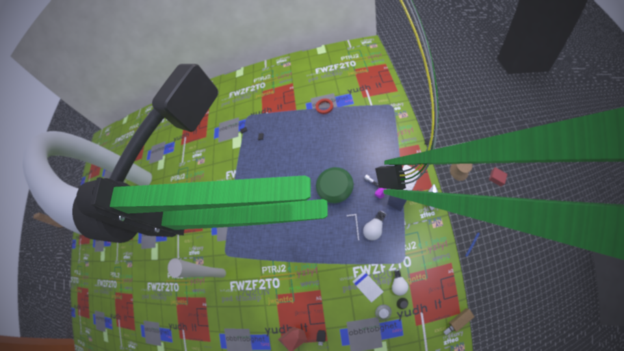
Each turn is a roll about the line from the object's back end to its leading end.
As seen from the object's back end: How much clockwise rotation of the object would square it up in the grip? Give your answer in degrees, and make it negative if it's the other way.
17.2

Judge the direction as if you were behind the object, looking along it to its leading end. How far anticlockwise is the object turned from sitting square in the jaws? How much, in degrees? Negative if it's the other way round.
17.2

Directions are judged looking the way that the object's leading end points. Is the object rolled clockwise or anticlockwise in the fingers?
anticlockwise
